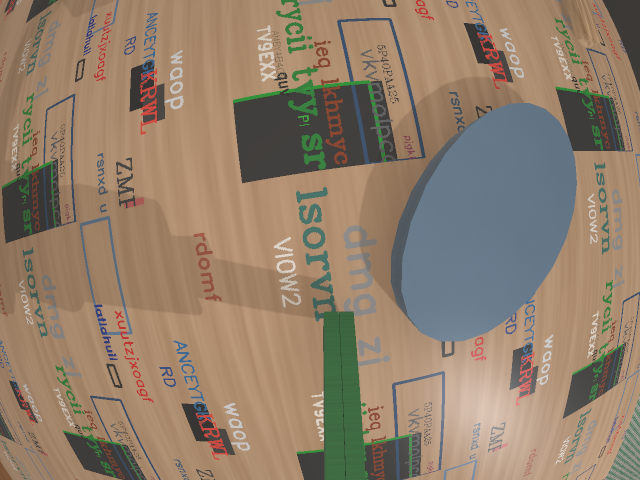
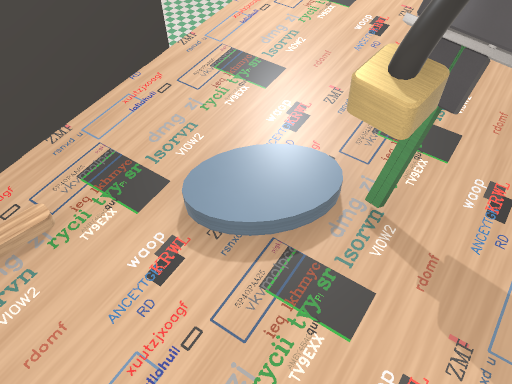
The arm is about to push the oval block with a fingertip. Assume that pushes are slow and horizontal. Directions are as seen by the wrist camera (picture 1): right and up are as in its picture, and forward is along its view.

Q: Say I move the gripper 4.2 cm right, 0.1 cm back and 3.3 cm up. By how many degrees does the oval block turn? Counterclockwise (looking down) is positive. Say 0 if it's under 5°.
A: 0

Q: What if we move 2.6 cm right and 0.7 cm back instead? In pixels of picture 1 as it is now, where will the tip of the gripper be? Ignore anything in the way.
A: (401, 322)

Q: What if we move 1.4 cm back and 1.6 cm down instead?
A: (339, 367)
